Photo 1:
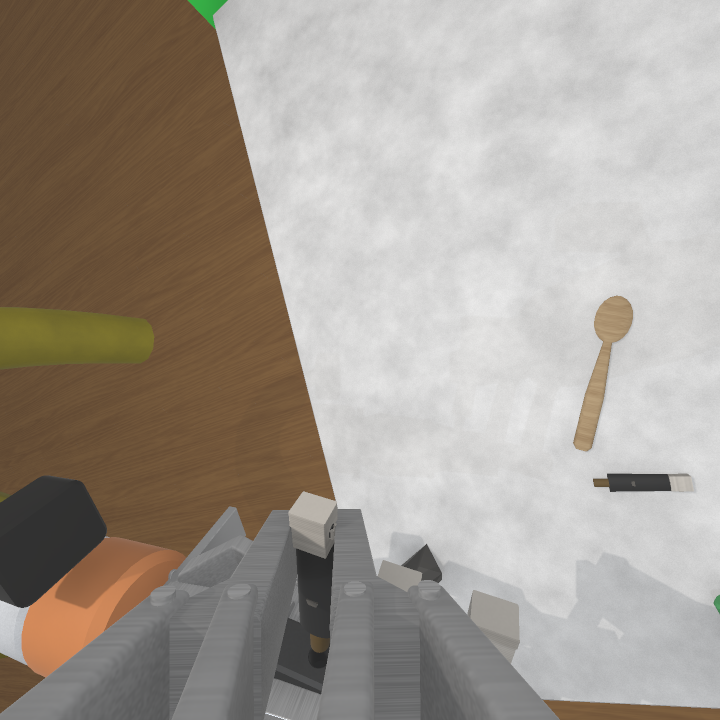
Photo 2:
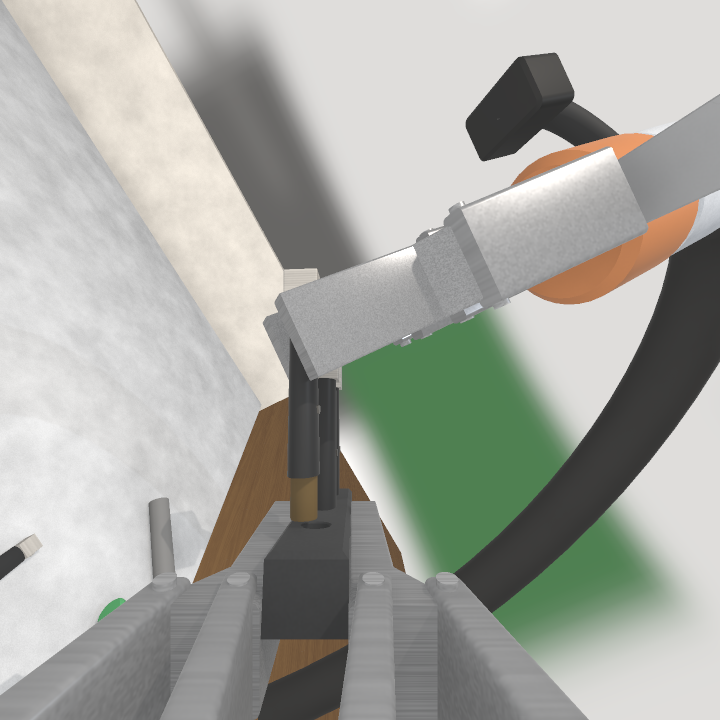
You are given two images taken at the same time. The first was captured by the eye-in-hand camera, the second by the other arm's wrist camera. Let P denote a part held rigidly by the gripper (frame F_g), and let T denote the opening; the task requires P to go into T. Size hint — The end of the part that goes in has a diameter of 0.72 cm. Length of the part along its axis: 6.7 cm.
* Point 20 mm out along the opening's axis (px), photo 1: [318, 622]
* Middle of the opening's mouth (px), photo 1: [319, 655]
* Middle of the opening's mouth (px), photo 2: [316, 525]
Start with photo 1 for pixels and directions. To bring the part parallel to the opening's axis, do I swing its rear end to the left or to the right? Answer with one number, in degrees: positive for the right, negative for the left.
0
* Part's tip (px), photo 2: [303, 518]
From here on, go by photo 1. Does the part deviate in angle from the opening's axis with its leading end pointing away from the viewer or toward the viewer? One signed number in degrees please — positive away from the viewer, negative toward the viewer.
-2
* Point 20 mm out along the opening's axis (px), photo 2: [317, 447]
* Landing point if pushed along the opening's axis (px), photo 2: [303, 526]
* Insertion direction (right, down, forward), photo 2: [0.00, 0.98, -0.19]
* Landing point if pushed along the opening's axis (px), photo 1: [320, 645]
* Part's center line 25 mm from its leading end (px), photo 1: [318, 598]
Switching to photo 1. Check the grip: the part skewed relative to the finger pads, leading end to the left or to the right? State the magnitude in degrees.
0°
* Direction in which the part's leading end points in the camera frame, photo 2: [0.02, 0.99, -0.17]
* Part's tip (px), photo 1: [320, 642]
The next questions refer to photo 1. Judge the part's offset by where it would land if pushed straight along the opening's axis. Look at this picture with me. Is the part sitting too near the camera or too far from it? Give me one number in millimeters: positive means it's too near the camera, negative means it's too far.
-3.3 mm
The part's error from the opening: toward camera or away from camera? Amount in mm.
Away from camera, 3.3 mm.
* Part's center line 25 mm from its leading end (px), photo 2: [303, 422]
